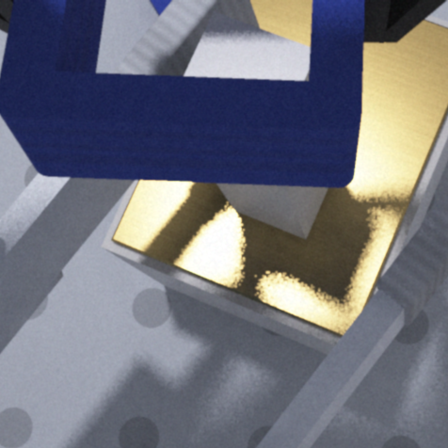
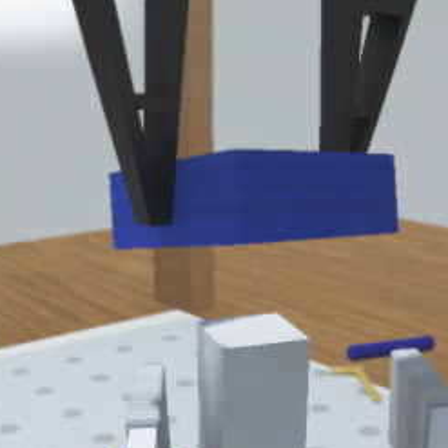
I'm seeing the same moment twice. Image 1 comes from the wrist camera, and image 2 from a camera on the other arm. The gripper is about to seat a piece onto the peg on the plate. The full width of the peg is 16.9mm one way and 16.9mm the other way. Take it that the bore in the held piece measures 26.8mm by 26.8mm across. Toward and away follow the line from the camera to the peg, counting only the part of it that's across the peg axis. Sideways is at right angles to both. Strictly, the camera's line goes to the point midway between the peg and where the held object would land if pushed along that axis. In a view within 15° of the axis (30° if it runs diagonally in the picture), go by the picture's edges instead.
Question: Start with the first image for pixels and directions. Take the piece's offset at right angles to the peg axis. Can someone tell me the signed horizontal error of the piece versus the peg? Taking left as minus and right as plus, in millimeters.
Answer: -2.7 mm
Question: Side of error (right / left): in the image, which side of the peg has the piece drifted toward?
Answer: Left
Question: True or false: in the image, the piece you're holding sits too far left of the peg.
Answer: True
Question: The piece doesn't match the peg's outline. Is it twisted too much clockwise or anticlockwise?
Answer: anticlockwise
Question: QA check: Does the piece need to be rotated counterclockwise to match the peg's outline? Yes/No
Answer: No
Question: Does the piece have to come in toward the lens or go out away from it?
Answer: out
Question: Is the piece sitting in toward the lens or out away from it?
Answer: in
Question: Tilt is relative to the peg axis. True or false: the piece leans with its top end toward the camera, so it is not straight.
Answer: False
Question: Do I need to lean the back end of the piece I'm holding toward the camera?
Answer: Yes.
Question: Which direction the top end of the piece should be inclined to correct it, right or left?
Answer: It should be inclined to the left.
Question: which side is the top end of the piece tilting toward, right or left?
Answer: right
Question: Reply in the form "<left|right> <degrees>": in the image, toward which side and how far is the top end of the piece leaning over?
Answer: right 8.2
